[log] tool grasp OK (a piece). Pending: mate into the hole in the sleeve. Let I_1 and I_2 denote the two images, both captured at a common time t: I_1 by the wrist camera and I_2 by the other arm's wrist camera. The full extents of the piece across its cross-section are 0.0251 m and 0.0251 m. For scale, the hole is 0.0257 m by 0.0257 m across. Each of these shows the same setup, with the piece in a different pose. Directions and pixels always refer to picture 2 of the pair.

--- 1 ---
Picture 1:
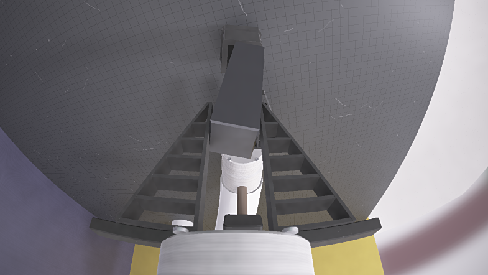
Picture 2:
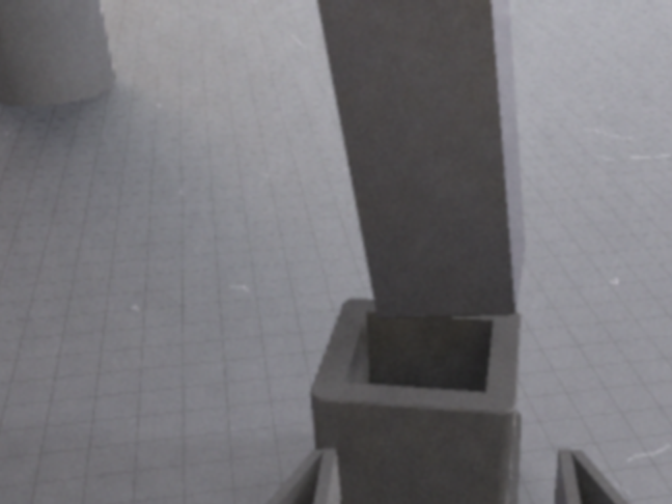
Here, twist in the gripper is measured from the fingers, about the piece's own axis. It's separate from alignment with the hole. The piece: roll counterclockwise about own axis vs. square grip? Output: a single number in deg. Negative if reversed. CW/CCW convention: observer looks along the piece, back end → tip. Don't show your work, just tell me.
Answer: -8
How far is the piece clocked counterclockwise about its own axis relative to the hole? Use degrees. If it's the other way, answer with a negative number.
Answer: -3

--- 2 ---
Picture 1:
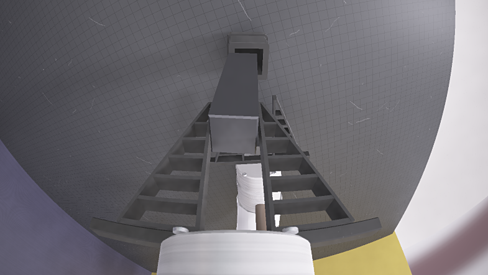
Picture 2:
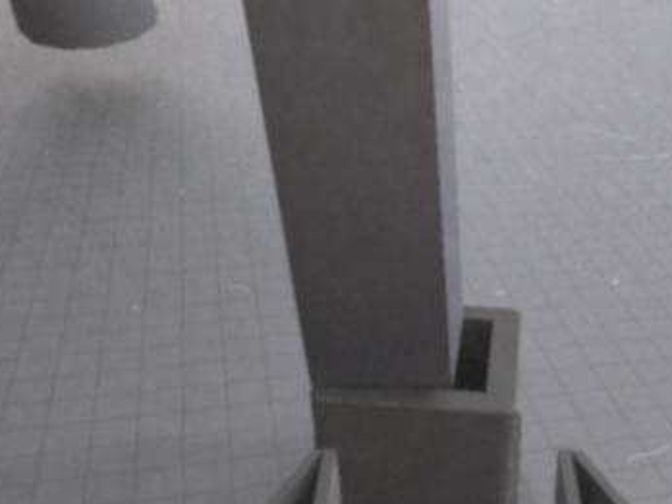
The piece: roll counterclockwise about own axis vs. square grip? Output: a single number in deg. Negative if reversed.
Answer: 0
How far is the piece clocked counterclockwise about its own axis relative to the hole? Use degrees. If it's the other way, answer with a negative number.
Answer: 0

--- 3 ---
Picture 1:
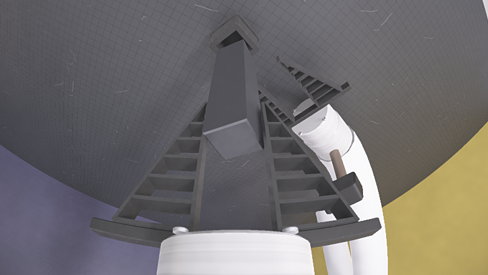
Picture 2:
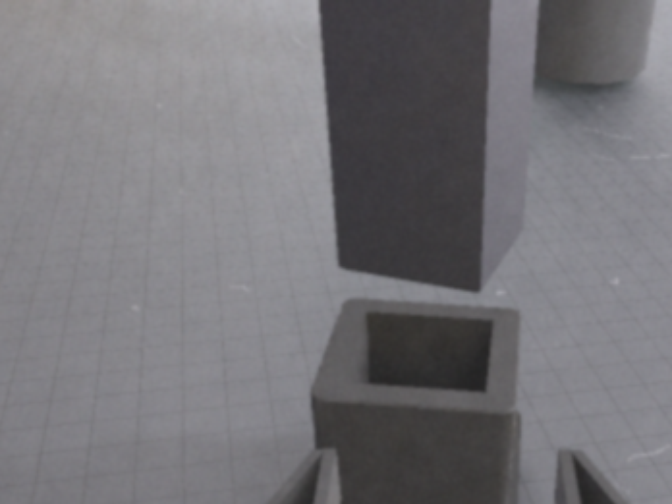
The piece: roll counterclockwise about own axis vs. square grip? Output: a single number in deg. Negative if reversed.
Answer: 25
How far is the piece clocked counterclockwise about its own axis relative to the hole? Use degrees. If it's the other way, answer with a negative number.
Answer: -14

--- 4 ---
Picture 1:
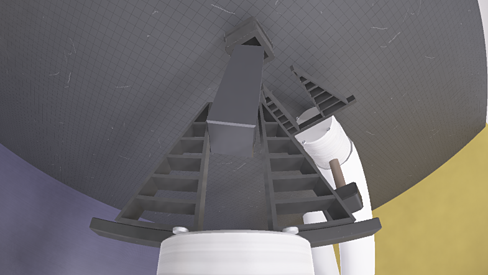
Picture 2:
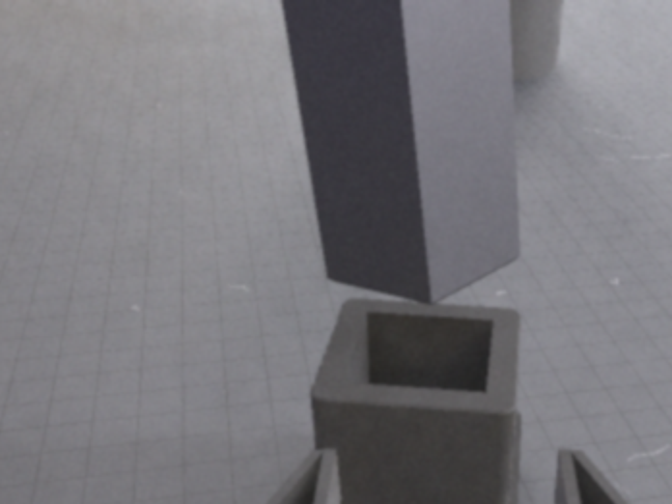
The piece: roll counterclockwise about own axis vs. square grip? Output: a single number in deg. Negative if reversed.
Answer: 0
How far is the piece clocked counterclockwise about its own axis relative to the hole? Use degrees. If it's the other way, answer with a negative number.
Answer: -34
